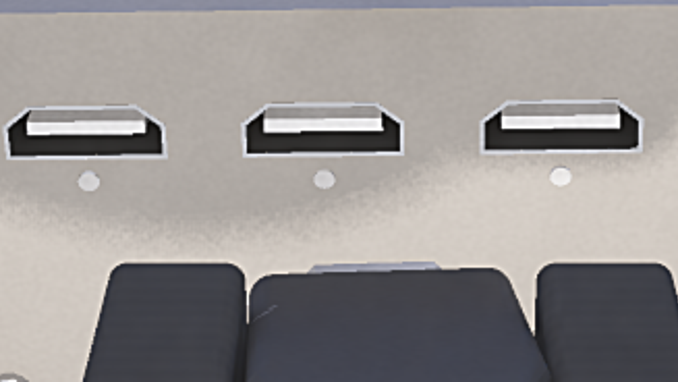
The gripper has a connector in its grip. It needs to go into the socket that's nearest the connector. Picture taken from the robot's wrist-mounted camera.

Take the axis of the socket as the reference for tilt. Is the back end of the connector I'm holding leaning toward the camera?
Yes.

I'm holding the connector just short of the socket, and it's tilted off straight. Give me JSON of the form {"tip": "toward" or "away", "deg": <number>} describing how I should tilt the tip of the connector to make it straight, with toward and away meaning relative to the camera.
{"tip": "toward", "deg": 20}

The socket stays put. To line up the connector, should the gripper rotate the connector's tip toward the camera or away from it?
Rotate the tip 20° toward the camera.

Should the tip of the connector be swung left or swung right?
It should be swung right.

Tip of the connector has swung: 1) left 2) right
1

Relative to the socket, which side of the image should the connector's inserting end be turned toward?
Right

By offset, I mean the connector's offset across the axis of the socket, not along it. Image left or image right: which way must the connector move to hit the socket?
Image left

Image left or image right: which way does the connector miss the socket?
Image right

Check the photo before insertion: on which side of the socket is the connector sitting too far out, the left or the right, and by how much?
The right, 5 mm
